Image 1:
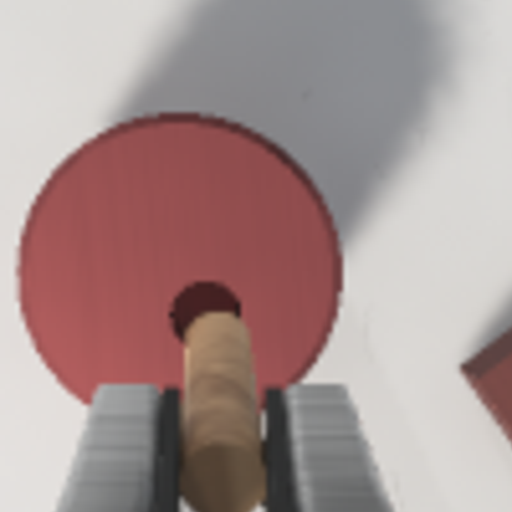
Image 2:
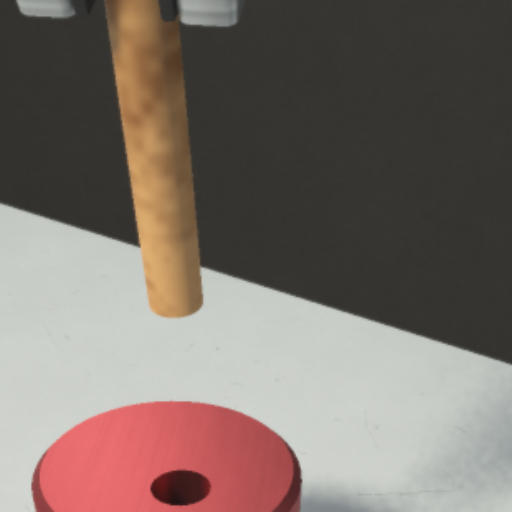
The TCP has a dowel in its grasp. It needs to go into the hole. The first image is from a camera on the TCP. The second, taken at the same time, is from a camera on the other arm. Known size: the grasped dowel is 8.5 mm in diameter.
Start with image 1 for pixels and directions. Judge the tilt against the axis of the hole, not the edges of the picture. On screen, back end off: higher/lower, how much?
Lower, 8°
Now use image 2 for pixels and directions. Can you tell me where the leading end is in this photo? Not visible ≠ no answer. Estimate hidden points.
[176, 302]
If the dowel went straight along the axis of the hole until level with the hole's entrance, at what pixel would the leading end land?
[186, 487]
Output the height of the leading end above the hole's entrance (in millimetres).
36 mm
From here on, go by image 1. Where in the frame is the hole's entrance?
[206, 315]
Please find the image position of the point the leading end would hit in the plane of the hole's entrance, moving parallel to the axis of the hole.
[212, 315]
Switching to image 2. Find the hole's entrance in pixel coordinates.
[180, 487]
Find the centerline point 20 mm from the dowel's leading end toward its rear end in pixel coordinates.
[160, 171]
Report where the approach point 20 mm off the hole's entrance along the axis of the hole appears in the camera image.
[174, 390]
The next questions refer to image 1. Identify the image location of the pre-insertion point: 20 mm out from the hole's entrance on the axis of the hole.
[208, 330]
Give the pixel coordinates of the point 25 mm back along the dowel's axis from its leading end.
[220, 399]
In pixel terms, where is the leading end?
[218, 342]
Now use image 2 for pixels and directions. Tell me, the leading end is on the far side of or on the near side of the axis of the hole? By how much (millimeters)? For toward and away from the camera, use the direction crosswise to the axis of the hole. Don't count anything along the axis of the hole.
0 mm
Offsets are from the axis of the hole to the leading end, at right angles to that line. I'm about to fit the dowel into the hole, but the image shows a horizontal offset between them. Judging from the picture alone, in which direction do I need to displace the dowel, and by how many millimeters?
Left, 1 mm.
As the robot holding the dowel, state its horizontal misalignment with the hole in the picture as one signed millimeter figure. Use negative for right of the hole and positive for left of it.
-1 mm
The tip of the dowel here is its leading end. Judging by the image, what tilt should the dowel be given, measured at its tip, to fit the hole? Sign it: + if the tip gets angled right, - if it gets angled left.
-3°
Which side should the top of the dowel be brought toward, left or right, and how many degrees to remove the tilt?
Right, 3°
